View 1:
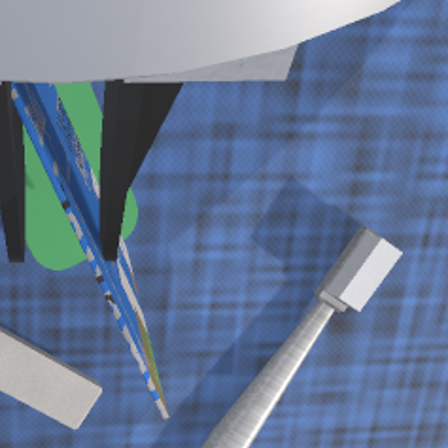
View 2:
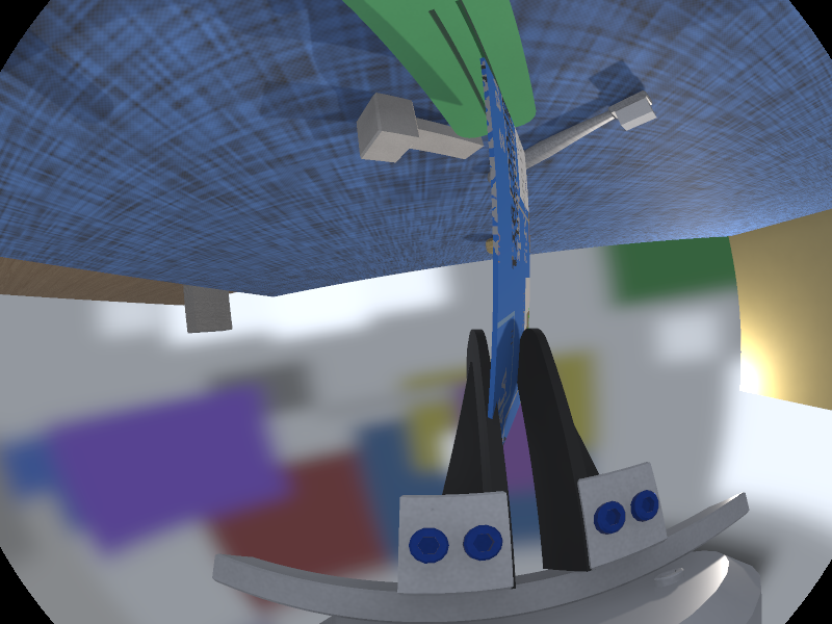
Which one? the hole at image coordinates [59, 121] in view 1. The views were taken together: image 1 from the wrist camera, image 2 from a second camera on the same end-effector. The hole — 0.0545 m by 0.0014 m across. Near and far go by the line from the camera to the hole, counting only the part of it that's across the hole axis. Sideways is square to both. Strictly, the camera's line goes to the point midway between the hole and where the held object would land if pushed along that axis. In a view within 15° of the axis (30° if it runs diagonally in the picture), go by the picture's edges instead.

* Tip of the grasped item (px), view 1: [79, 145]
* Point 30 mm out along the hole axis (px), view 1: [80, 122]
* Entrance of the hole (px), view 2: [490, 71]
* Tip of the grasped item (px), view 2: [509, 116]
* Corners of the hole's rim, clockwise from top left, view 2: [456, 4], [462, 2], [509, 117], [506, 118]
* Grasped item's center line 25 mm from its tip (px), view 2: [516, 201]
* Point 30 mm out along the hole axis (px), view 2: [522, 159]
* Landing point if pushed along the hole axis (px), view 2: [496, 83]
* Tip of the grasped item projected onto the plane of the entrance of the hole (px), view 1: [69, 144]

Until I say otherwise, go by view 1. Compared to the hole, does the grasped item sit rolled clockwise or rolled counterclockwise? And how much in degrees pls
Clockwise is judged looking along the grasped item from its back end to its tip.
2° counterclockwise

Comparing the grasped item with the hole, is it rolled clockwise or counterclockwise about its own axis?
Counterclockwise

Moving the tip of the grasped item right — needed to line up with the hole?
No

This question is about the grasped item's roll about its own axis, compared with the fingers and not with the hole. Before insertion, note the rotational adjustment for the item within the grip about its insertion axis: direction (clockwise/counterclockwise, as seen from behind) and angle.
Clockwise, 26°

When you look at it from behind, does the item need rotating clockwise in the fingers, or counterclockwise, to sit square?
clockwise

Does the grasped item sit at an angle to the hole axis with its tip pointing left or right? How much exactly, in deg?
9° right

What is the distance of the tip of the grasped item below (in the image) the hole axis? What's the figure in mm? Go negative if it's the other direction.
+5

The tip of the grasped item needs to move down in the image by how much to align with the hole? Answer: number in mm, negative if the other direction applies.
-5

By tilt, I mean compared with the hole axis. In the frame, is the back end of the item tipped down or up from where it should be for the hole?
down

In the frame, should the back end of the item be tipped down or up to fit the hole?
up
